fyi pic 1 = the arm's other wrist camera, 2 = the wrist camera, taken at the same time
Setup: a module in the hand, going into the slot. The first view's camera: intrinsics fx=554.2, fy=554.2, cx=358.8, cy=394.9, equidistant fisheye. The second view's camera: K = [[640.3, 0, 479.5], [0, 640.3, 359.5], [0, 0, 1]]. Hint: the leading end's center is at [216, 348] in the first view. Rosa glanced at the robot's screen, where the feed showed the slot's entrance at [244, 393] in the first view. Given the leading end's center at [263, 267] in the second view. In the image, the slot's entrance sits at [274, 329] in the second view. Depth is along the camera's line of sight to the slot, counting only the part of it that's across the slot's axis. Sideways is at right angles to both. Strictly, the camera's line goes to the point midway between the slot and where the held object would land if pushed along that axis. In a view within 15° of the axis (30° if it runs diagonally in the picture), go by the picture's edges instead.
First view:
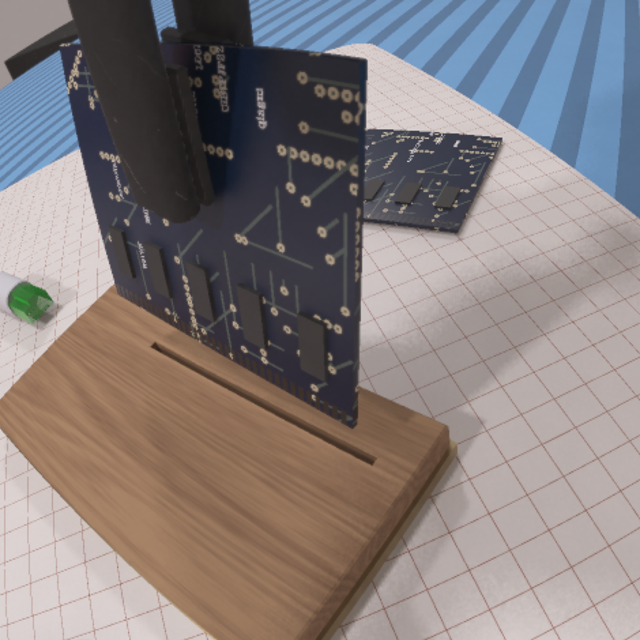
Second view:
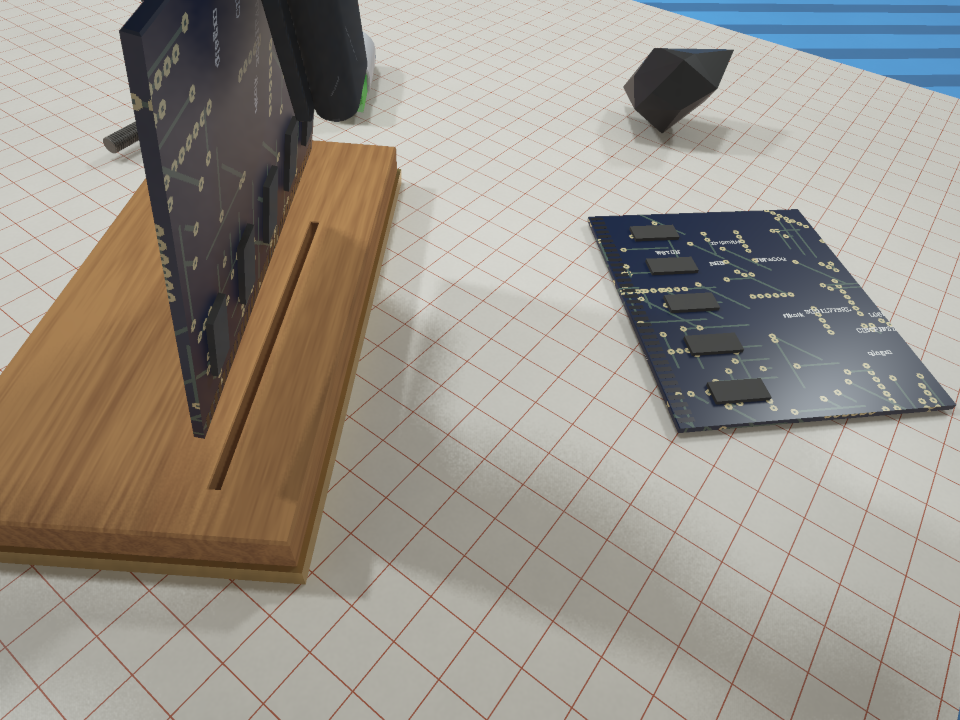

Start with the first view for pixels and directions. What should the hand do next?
Swing the module's rear end 13 degrees to the left, pivoting on its leading end. Move the module 0.6 mm to the right and 1.6 mm nearer to the camera. Then slide it straight in.

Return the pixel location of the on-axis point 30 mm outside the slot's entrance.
[193, 300]

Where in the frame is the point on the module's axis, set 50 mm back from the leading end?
[177, 122]

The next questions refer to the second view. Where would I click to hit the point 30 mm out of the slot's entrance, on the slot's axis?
[242, 202]

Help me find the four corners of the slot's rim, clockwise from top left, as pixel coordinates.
[309, 224], [317, 224], [222, 483], [210, 482]

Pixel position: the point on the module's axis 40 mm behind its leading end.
[263, 69]

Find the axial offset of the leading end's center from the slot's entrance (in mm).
14.7 mm

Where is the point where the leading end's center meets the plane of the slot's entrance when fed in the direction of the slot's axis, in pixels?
[277, 323]

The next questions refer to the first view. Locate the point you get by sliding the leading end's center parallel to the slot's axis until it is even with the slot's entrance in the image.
[239, 390]

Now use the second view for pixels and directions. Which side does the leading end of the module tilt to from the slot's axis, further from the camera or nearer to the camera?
further

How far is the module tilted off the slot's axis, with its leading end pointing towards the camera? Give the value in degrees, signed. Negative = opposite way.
-10
